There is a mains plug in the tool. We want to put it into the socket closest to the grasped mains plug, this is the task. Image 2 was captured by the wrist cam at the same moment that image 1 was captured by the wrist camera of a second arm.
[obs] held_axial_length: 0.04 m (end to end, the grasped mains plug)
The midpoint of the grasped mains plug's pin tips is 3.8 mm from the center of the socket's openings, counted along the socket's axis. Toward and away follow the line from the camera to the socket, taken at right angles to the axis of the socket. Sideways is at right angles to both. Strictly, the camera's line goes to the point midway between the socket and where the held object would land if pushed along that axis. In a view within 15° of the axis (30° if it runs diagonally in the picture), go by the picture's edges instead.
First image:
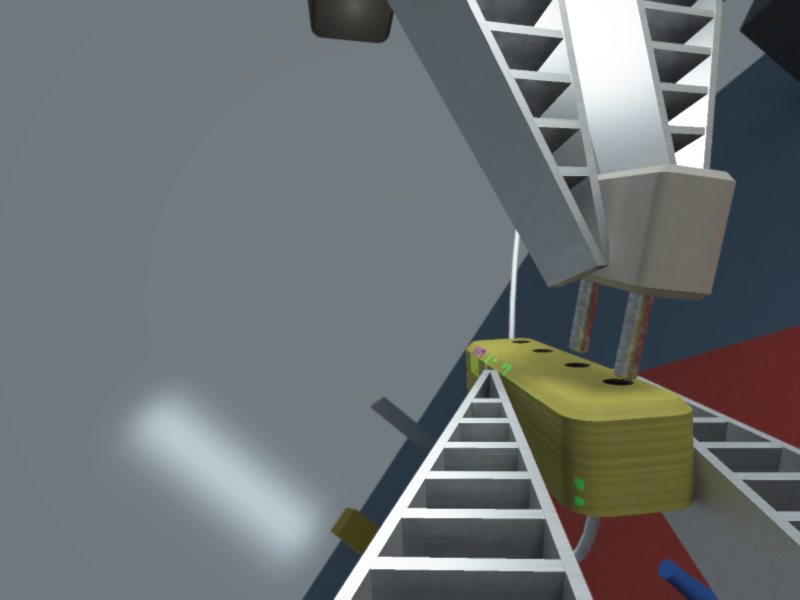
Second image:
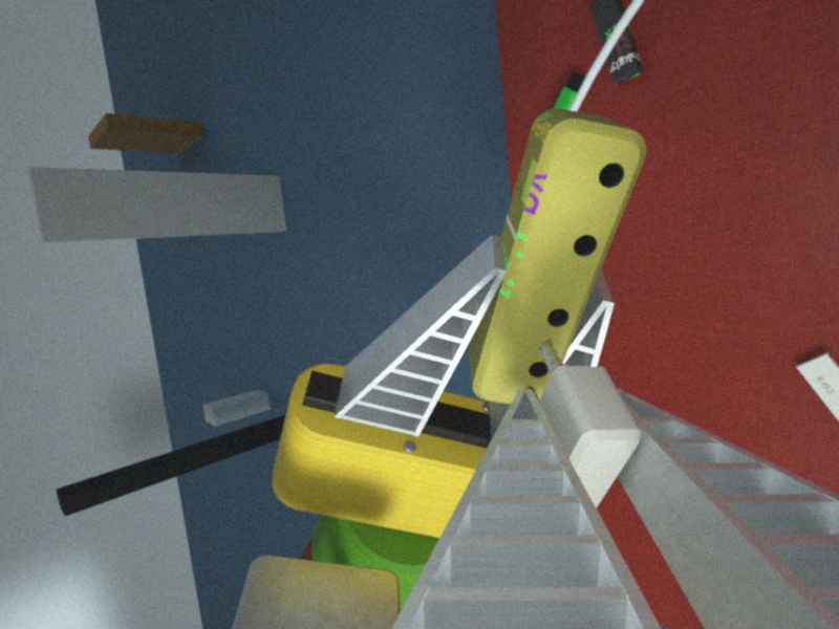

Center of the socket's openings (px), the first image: (595, 372)
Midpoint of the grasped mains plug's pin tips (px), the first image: (599, 362)
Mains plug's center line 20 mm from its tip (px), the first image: (616, 273)
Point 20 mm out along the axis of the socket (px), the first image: (593, 288)
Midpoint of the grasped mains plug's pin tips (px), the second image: (536, 368)
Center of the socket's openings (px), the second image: (548, 344)
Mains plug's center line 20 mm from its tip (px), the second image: (558, 420)
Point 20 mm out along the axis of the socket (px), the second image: (563, 386)
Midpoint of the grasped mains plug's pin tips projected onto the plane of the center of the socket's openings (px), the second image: (533, 360)
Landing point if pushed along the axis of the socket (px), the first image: (599, 379)

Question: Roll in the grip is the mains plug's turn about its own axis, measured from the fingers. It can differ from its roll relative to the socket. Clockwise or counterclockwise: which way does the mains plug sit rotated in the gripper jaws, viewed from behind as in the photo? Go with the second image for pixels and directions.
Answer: Clockwise

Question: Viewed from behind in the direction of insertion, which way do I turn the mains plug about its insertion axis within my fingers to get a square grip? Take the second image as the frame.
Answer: Anticlockwise

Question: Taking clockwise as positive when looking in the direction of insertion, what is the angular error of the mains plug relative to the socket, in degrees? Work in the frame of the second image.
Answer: -2°

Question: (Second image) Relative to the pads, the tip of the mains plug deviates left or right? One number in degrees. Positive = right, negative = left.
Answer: -7

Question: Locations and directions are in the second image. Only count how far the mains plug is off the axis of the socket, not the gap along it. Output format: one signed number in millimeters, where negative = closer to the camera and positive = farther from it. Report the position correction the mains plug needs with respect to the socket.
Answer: -4

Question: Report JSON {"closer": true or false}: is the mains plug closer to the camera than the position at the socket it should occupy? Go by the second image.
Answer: {"closer": false}

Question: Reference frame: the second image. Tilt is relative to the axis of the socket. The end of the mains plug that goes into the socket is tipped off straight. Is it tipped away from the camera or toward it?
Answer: toward

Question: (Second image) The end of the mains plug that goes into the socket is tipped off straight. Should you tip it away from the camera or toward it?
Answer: away

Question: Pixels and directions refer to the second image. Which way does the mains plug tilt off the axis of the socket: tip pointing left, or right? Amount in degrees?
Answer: 4° left

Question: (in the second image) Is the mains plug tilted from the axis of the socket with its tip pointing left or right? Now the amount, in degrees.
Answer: 4° left
